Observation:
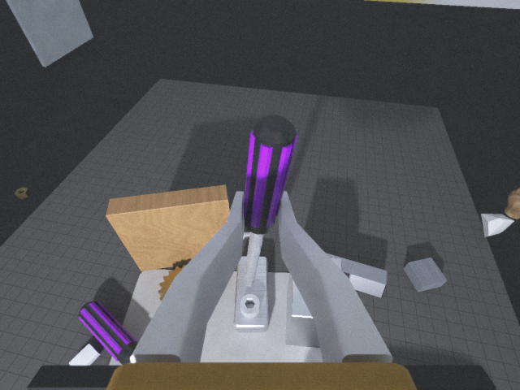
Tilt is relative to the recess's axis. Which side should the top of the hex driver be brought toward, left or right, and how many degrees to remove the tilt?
Left, 6°
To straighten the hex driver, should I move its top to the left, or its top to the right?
Top to the left
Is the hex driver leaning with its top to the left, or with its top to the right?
Top to the right
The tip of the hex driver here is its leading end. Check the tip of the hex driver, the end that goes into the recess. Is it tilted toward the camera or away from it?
Away from it
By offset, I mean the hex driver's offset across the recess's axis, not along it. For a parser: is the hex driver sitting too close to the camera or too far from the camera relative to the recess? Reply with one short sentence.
It is too far from the camera.
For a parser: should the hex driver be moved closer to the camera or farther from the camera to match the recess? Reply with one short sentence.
It should be moved closer to the camera.
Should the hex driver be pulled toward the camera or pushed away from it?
pulled
